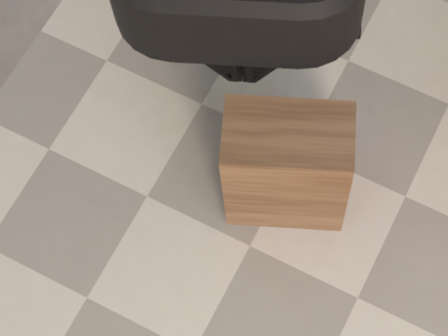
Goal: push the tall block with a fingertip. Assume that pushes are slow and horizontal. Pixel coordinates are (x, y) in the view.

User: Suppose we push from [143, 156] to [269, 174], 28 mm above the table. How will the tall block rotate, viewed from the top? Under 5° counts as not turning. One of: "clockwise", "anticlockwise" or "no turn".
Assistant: no turn
